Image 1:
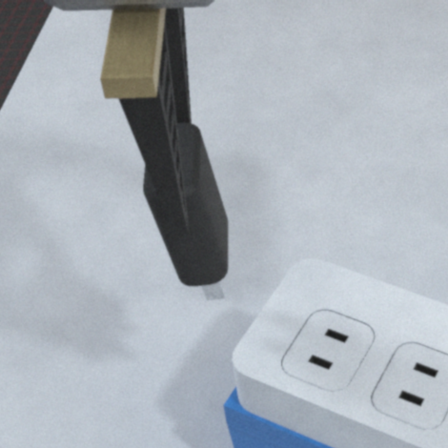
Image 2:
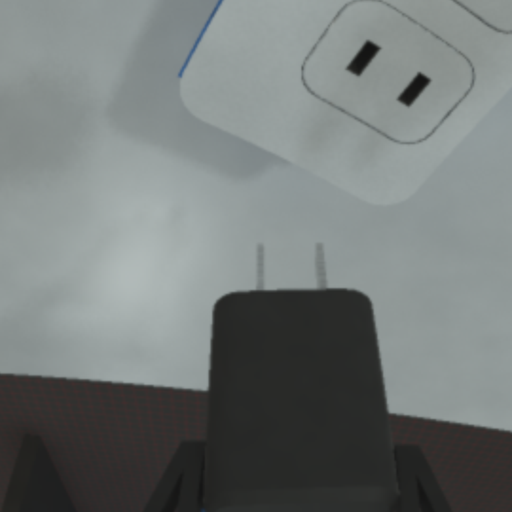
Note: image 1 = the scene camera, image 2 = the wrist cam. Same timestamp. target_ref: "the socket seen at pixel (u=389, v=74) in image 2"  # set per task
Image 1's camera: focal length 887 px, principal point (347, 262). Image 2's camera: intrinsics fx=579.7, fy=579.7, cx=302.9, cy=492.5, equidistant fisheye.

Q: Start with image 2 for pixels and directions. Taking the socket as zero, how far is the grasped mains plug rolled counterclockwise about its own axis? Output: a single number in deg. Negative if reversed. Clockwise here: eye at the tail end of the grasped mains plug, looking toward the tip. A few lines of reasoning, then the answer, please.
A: Across its tip, its midline runs from (257, 253) to (322, 251)
Matched to the socket, that would run from (261, 241) to (317, 263)
So it's rolled about 30° counterclockwise
Final answer: +30

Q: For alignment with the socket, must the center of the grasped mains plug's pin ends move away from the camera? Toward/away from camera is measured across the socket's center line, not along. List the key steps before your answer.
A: Image 2: tip at (289, 252), socket at (389, 74)
Image 1: tip at (216, 283), socket at (328, 348)
Let g be the gap along the axis, d the offset away from image 2's camera, and s the offset to the right in image 2
s ≈ -23.4 mm
In image 2 it looks 30.9 mm out along the axis: 0.32 g + 0.91 d + 0.27 s = 30.9
In image 1 it looks 23.6 mm out along the axis: 0.59 g - 0.12 d - 0.8 s = 23.6
Solving: g = 15.5 mm, d = 35.5 mm
Final answer: No

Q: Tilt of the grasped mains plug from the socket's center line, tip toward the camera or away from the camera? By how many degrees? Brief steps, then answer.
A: If it were straight, the grasped mains plug would be seen about 35° from end-on
It's seen about 41° from end-on
Its tail end leans 41 - 35 = 6° away from the camera, so its tip points toward the camera
Final answer: Toward, 6°

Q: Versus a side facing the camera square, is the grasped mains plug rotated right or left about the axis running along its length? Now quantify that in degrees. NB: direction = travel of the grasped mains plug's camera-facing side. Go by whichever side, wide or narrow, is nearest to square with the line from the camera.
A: Right, 2°

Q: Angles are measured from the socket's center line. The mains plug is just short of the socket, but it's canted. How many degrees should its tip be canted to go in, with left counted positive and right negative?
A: -3°

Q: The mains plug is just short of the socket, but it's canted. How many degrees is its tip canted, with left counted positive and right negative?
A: +3°
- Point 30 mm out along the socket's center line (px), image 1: (327, 293)
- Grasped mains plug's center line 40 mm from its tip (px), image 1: (189, 208)
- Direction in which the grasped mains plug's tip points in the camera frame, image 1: [0.10, 0.61, 0.79]
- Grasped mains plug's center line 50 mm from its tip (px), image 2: (298, 448)
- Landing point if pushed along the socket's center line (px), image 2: (292, 216)
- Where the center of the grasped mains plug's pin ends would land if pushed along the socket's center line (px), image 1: (221, 311)

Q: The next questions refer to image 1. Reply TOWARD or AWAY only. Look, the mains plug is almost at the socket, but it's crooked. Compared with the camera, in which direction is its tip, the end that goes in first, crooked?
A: AWAY

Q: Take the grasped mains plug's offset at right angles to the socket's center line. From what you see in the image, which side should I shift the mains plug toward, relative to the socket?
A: The right
